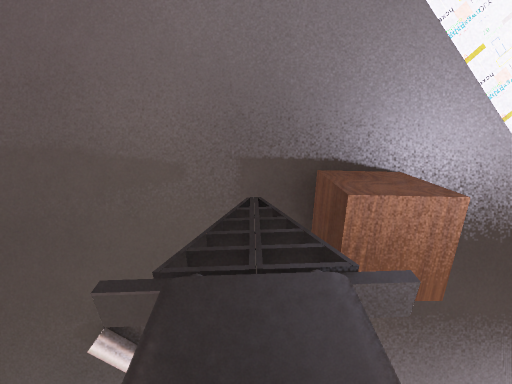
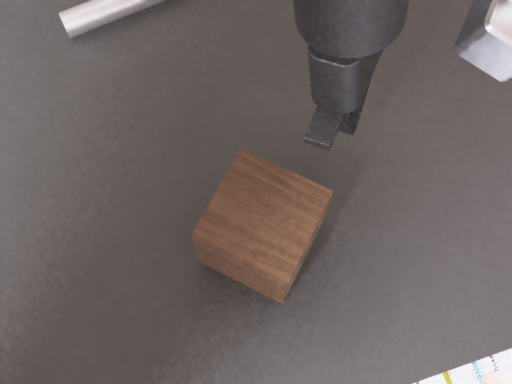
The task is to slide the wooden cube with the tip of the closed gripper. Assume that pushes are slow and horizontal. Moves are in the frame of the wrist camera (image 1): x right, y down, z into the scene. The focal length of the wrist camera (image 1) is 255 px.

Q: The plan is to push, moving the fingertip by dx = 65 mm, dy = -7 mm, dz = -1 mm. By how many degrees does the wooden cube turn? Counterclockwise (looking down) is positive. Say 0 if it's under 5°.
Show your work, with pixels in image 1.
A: The push goes from (254, 204) to (376, 192).
In image 1, it goes mostly right.
The center of mass is at (372, 227). Projected to the push's height, it's at (389, 243).
The push's line passes above the center of mass.
Pushing right, above the center of mass, turns it clockwise.
Answer: -26

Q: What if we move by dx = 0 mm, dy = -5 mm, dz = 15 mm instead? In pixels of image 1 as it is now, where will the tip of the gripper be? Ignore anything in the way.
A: (254, 195)

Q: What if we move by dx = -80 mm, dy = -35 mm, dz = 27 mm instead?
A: (129, 148)
